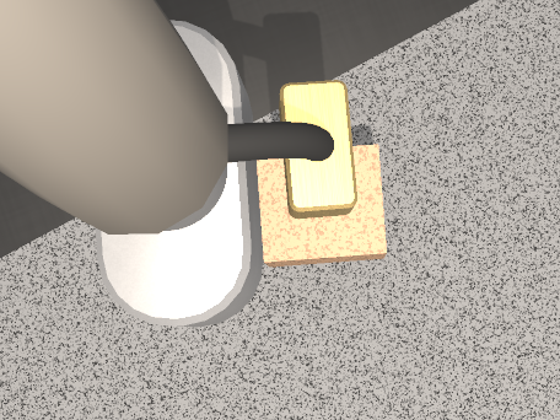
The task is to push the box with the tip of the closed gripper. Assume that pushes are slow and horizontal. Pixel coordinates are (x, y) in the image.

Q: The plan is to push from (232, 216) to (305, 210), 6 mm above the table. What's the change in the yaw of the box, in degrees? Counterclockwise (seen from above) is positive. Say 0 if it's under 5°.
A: 0

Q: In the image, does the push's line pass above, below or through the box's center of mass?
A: Through it

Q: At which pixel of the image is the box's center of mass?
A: (322, 207)

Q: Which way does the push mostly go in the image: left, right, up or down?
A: right
